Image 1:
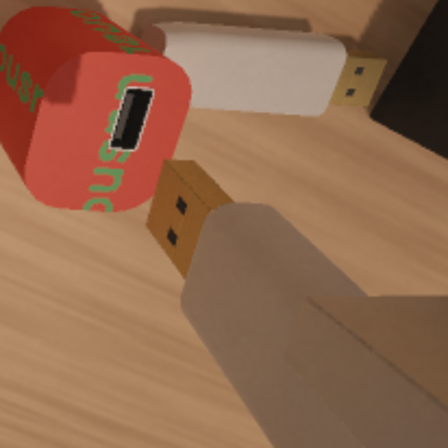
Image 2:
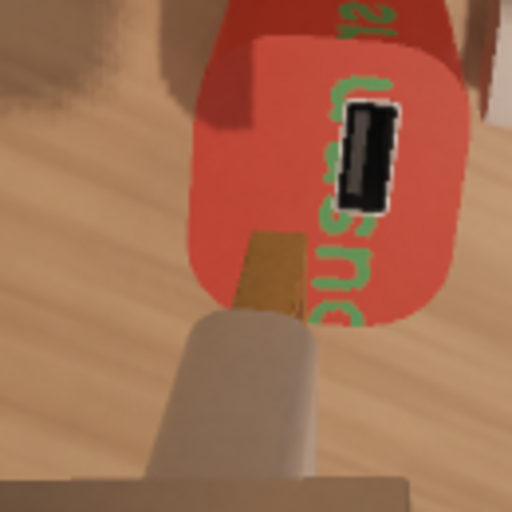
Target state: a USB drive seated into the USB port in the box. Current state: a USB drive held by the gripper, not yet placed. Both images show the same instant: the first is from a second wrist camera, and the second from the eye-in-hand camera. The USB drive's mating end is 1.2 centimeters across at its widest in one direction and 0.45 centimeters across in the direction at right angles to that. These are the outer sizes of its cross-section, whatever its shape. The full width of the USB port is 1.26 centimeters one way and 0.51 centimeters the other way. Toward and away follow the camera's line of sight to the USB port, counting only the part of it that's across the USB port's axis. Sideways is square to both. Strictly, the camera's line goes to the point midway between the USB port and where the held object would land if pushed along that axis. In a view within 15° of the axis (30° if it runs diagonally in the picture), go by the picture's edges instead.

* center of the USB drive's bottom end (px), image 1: (168, 193)
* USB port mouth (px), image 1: (131, 119)
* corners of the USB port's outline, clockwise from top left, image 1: (126, 87), (153, 90), (135, 149), (109, 147)
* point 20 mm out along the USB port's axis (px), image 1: (210, 192)
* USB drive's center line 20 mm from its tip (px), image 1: (275, 320)
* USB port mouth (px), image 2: (366, 158)
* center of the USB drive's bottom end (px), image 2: (279, 292)
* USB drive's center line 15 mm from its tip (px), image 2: (246, 452)
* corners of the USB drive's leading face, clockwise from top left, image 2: (252, 227), (308, 231), (306, 353), (252, 350)
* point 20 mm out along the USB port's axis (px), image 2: (368, 291)
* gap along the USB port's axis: 20.9 mm
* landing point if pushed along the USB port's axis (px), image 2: (296, 151)
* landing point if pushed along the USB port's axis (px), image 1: (93, 115)

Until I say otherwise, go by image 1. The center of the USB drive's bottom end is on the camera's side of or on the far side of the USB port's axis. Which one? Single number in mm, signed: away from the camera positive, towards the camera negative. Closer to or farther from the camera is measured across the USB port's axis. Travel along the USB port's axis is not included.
-5.8

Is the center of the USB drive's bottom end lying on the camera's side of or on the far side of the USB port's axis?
camera's side

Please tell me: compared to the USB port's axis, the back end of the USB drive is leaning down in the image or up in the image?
down

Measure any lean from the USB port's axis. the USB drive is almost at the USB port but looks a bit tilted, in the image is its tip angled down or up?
its tip is angled up.

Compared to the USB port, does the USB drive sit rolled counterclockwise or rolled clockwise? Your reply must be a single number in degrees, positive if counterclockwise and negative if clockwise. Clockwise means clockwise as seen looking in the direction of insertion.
4

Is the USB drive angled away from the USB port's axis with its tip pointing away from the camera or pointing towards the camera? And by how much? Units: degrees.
away, 2°

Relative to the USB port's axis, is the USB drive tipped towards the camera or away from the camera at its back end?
towards
